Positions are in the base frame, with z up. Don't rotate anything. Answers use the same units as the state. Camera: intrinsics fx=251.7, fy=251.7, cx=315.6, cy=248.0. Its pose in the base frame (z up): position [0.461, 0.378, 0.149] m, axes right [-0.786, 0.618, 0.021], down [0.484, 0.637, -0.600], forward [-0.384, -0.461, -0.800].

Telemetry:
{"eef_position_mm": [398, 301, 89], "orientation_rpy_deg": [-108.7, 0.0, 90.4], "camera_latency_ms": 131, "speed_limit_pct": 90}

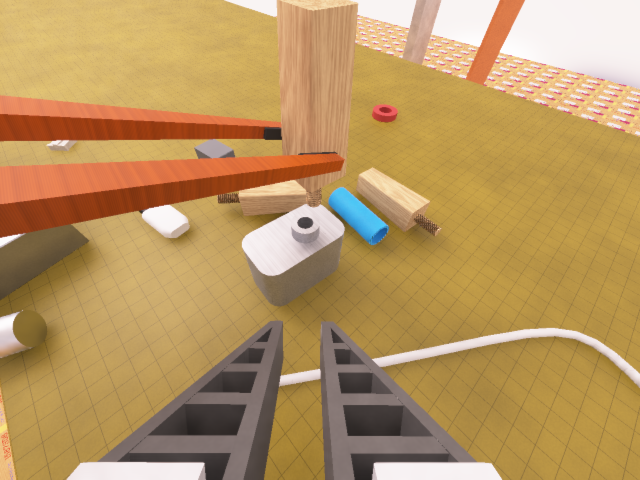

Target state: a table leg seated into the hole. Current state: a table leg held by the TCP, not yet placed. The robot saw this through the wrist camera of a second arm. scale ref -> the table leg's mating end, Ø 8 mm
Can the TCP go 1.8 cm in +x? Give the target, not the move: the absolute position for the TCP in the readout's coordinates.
[416, 301, 89]

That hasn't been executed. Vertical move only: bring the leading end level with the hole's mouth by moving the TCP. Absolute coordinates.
[398, 301, 77]
